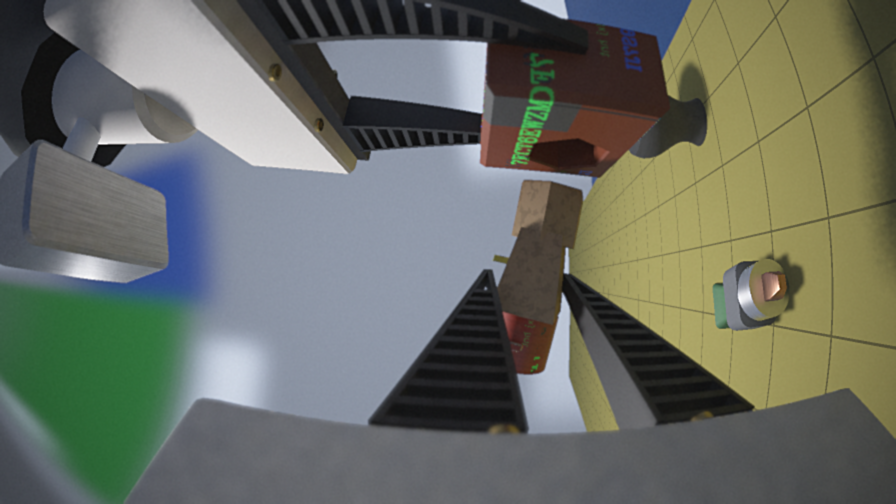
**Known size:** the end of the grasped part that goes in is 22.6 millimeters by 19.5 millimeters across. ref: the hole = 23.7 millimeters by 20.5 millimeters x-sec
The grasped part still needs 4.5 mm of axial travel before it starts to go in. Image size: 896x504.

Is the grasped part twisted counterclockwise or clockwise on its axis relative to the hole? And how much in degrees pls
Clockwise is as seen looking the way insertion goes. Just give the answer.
Counterclockwise, 17.0°
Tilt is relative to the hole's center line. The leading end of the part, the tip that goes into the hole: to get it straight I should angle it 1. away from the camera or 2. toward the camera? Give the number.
1
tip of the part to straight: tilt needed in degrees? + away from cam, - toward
+7.4°
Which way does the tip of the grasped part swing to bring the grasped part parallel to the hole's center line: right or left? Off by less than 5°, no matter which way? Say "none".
Left
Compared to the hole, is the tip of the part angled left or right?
Right.
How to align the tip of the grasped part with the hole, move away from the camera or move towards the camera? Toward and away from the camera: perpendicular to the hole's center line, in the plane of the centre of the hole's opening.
Towards
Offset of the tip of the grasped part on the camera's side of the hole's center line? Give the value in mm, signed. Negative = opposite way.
-16.7
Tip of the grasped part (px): (554, 187)
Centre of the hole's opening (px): (567, 155)
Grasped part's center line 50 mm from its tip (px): (521, 338)
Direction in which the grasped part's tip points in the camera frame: [0.20, -0.98, -0.06]
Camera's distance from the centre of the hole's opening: 11.3 cm
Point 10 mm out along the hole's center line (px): (567, 188)
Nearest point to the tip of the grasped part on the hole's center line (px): (567, 170)
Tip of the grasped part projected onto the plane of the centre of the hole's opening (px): (554, 174)
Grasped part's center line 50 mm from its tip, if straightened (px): (546, 345)
